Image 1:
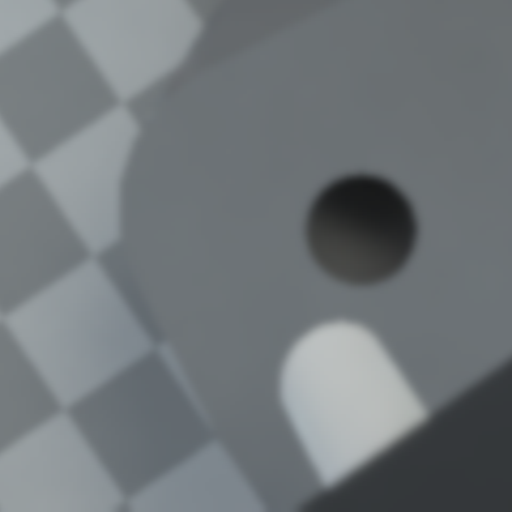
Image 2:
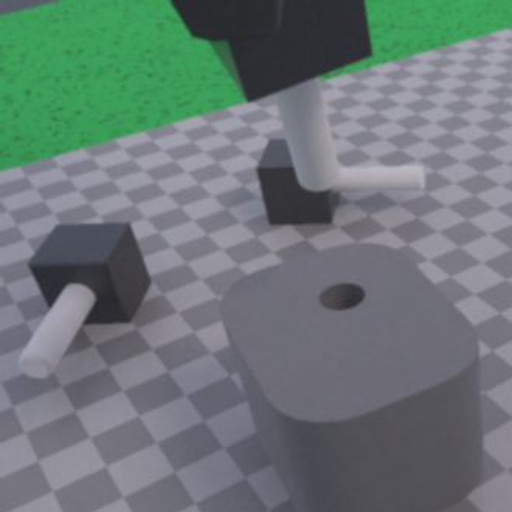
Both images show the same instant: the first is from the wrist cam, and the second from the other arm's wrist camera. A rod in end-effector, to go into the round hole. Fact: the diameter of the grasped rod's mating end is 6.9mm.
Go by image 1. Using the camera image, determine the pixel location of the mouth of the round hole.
(361, 229)
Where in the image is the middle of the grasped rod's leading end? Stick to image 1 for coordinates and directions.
(331, 372)
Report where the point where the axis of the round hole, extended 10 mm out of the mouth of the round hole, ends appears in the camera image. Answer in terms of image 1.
(350, 281)
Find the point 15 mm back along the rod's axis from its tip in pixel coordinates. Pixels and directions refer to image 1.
(396, 482)
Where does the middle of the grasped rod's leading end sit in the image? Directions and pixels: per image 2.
(319, 178)
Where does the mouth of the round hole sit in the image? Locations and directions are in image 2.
(342, 296)
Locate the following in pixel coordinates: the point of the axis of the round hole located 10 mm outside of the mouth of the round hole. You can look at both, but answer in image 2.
(334, 250)
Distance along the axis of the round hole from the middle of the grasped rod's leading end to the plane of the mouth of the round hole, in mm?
24.1 mm
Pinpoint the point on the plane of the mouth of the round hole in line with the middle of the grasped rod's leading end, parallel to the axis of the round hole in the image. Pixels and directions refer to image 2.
(341, 296)
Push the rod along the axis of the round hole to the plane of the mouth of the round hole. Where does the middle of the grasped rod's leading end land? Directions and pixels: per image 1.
(361, 232)
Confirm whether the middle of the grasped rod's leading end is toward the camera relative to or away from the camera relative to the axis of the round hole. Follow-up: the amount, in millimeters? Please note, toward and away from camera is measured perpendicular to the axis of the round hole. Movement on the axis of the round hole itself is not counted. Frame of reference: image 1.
away, 0.2 mm
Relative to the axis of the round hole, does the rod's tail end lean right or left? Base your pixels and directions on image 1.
right
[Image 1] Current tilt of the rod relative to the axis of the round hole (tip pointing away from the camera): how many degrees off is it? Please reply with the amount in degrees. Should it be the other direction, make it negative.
5
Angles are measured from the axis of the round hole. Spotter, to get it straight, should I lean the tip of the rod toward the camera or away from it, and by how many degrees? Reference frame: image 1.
Toward the camera, 5°
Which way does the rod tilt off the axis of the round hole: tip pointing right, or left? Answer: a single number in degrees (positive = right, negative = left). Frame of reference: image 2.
3
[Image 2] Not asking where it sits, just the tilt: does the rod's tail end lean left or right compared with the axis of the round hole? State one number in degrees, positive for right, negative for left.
-3
